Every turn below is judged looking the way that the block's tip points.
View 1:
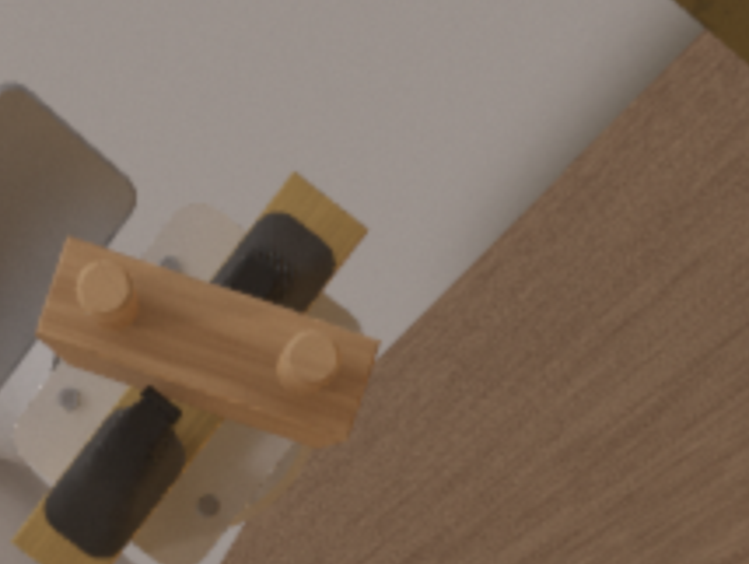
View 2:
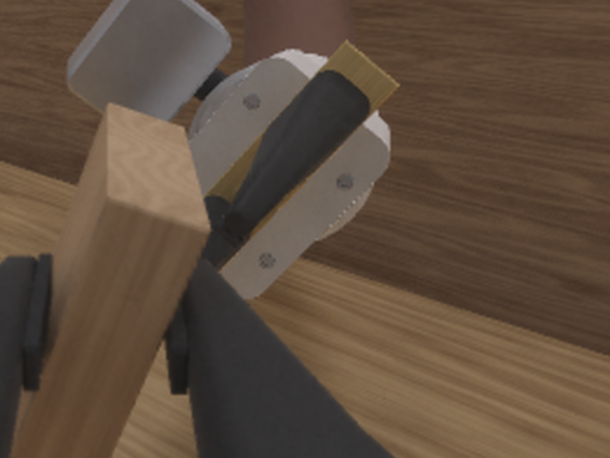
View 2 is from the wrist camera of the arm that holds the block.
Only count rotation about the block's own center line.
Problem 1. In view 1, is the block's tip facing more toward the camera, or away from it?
Toward
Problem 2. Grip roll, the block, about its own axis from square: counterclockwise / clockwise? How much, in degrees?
19° clockwise
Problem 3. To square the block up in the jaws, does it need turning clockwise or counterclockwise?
Counterclockwise
